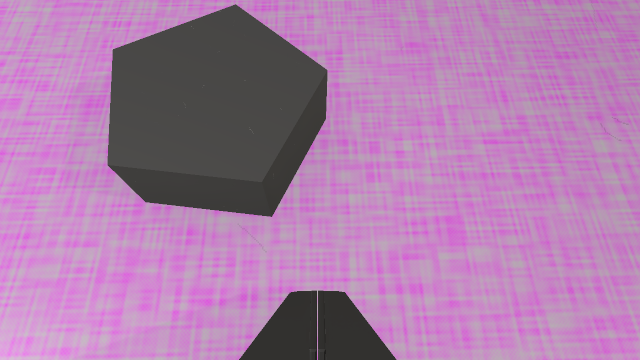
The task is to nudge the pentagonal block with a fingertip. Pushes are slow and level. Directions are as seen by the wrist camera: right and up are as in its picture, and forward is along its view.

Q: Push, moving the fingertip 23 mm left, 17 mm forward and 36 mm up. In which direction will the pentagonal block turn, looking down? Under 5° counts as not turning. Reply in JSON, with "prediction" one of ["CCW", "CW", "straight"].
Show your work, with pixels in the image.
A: The push goes from (317, 296) to (252, 178).
In the image, it goes mostly up.
The center of mass is at (219, 113). Projected to the push's height, it's at (221, 117).
The push's line passes through the center of mass.
Pushing up, through the center of mass, slides it with almost no turn.
Answer: {"prediction": "straight"}
